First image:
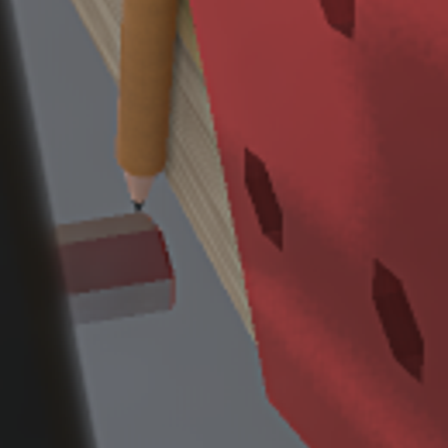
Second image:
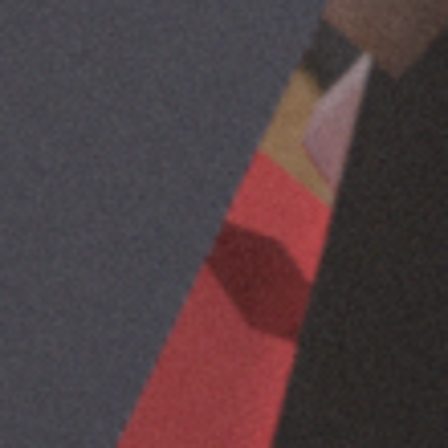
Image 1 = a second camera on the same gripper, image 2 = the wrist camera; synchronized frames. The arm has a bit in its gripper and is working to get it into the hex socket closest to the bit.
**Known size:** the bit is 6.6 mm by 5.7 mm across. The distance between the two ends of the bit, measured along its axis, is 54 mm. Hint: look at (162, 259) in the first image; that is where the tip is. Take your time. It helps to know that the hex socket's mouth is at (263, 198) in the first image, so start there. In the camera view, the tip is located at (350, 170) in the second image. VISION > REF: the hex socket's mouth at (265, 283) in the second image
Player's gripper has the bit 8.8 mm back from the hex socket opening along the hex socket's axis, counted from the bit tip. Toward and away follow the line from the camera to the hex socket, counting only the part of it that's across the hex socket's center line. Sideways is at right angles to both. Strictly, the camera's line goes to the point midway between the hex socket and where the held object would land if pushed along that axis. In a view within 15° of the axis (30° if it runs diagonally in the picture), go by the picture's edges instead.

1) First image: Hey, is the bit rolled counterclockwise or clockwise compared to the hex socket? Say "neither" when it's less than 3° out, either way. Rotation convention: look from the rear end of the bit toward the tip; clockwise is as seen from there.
neither

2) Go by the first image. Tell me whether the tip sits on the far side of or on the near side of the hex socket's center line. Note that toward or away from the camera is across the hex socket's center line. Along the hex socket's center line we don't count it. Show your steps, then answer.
The first image: tip at (162, 259), hex socket at (263, 198)
The second image: tip at (350, 170), hex socket at (265, 283)
Let g be the gap along the axis, d the offset away from the first image's camera, and s the offset downward in the first image
s ≈ 2.7 mm
In the first image it looks 7.8 mm out along the axis: 0.96 g + 0.27 d = 7.8
In the second image it looks -0.7 mm across the axis (right is positive): -0.58 d - 0.81 s = -0.7
Solving: g = 8.8 mm, d = -2.6 mm
Answer: near side

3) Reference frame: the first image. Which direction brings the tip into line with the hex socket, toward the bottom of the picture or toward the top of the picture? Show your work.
Tip at (162, 259), hex socket at (263, 198)
Gap along the axis ≈ 8.8 mm
Pushed straight in, it lands at (285, 236)
Its miss has a component of 41.5 px toward the bottom of the picture
Scale that way ≈ 15.39 px/mm
Offset = 41.5 / 15.39 = 2.7 mm
Answer: up

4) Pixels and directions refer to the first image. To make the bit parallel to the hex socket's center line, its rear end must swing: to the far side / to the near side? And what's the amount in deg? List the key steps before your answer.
Tip at (162, 259)
10 mm back along its center line: (21, 281)
If it were straight, that would be at (23, 285)
The difference has a component of 0.5 px to the far side
At about 2.33 px/mm, that's 0.5 / 2.33 = 0.2 mm
Its rear end leans asin(0.2 / 10) = 1° that way, so its tip points to the near side
Answer: 1° to the near side
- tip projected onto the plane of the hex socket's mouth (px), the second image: (224, 302)

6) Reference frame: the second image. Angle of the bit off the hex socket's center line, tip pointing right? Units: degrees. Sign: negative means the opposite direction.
0
